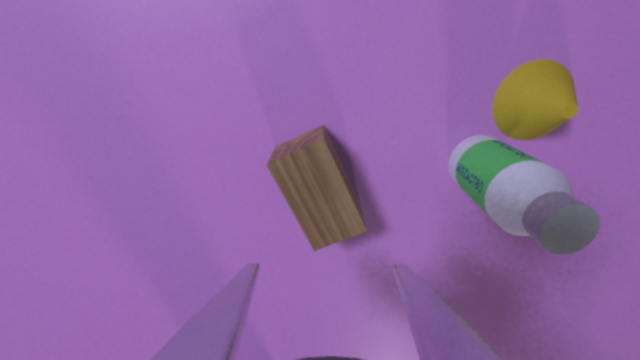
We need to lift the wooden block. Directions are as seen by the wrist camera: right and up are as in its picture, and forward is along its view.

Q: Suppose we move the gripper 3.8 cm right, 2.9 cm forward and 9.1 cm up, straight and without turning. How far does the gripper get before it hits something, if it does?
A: All the way

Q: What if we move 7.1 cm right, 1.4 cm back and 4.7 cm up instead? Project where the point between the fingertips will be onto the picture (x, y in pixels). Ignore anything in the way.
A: [494, 164]
